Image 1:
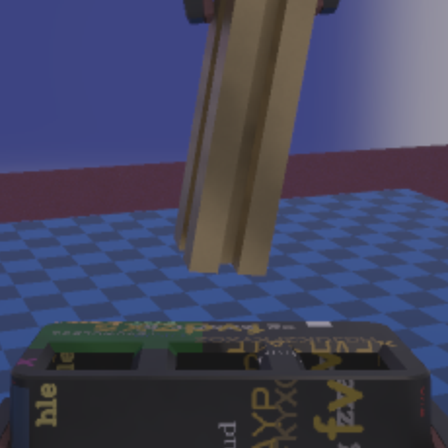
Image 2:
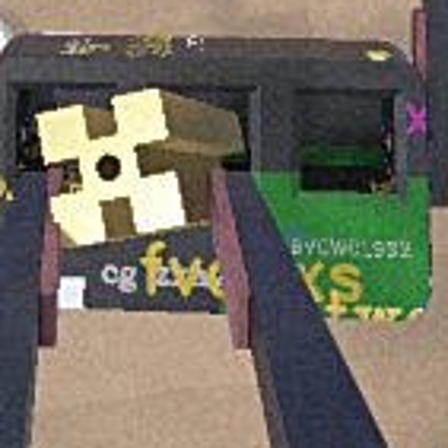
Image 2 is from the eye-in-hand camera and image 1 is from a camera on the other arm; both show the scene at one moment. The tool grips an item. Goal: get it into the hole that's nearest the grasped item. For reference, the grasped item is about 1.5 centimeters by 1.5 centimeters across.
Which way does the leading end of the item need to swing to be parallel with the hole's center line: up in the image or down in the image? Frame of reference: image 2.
up
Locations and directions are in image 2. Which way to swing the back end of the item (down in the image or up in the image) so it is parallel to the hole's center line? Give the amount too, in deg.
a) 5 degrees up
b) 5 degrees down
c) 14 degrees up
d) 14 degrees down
d
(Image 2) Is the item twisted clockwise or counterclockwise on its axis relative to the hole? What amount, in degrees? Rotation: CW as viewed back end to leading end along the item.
14 degrees counterclockwise
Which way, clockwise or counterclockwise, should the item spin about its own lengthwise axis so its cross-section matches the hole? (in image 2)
clockwise
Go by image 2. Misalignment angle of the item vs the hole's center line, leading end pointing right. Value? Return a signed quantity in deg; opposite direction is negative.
9
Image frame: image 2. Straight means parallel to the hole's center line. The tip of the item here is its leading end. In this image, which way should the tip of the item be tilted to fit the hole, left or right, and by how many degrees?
Left, 9 degrees
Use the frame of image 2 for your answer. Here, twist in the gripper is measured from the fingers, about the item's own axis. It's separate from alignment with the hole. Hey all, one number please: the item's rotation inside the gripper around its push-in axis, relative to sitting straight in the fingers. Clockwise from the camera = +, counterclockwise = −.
-11°
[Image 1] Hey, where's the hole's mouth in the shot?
(217, 355)
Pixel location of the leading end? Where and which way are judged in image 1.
(218, 256)
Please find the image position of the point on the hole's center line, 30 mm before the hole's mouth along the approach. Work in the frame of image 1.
(217, 198)
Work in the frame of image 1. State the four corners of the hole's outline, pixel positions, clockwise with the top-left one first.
(176, 344), (256, 344), (262, 366), (175, 366)
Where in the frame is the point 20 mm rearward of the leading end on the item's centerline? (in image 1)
(235, 159)
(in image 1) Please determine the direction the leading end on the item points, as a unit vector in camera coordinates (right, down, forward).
[-0.16, 0.97, 0.19]
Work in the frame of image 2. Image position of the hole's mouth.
(203, 143)
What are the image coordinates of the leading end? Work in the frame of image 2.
(202, 172)
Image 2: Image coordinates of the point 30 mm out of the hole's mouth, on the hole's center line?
(202, 191)
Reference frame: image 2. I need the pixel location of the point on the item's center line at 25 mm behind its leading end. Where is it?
(173, 171)
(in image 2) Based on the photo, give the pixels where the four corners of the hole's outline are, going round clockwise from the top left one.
(156, 93), (250, 96), (250, 192), (156, 189)
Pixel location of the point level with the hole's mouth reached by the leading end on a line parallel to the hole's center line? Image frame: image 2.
(202, 143)
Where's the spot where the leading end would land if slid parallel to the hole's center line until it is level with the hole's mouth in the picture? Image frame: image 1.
(218, 354)
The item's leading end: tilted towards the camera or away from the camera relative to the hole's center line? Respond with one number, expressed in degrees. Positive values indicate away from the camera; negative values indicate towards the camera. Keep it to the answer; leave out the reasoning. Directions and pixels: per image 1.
14
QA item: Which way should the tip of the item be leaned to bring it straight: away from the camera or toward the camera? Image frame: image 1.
The tip should be leaned 14° toward the camera.
